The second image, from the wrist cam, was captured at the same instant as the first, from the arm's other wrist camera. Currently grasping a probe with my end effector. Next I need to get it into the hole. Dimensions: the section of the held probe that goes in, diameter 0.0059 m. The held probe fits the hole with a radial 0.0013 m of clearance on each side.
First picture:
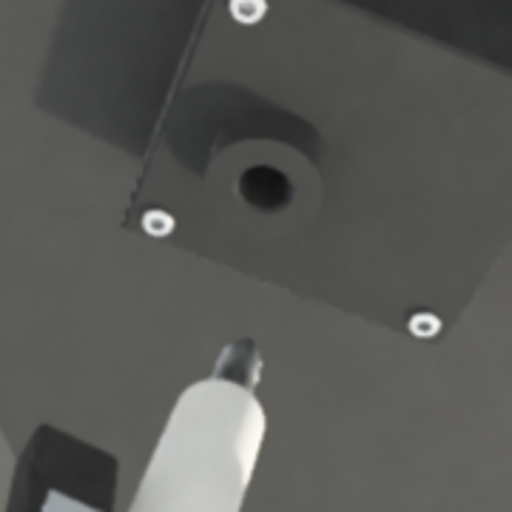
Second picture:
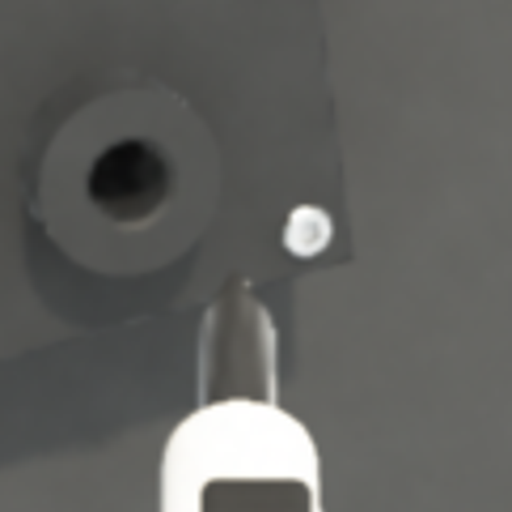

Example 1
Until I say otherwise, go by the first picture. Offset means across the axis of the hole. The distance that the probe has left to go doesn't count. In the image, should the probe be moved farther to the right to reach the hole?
No
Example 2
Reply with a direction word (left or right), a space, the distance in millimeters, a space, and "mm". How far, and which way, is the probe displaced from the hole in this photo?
right 2.8 mm
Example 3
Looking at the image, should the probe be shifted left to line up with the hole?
Yes
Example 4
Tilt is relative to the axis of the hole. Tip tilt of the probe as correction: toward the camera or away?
As correction, the tip should be tilted 21° toward the camera.
